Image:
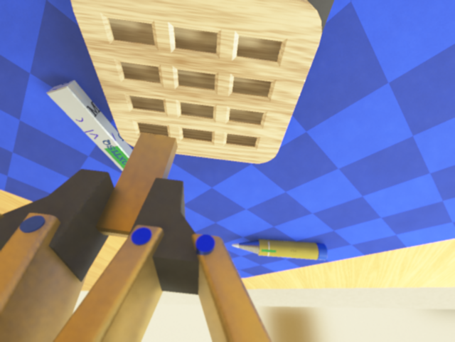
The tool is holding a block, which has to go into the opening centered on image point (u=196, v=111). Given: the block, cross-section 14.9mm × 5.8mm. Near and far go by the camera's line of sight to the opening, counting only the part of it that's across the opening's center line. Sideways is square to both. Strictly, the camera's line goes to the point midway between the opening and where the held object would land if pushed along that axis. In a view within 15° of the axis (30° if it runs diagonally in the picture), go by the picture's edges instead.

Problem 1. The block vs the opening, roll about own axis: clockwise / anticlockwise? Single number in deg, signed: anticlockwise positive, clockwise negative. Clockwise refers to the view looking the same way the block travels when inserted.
0.2

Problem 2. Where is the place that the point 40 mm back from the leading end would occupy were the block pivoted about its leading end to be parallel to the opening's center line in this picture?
(121, 222)

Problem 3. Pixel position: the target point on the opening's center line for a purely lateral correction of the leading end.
(188, 137)

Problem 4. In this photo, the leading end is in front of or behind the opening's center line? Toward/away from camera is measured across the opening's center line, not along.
behind

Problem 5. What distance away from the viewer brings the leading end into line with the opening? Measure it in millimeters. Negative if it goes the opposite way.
-6.6

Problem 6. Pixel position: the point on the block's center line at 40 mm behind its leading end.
(123, 229)

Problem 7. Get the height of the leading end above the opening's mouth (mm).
20.0 mm

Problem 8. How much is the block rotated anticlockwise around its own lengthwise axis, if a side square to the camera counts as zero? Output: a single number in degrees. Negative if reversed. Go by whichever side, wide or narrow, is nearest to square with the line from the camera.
24.1

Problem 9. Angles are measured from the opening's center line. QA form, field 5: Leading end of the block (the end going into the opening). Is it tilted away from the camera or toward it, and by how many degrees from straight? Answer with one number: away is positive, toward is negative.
-8.0°

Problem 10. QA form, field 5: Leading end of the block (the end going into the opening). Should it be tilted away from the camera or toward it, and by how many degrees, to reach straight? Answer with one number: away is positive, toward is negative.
8.0°

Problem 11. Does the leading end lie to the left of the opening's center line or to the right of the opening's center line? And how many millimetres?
left, 10.5 mm

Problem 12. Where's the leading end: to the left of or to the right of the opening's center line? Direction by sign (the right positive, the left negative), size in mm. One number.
-10.5

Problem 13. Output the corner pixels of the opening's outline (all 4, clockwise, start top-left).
(179, 102), (213, 107), (212, 120), (180, 116)

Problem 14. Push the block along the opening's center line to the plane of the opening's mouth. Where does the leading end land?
(172, 112)

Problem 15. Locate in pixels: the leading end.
(160, 138)
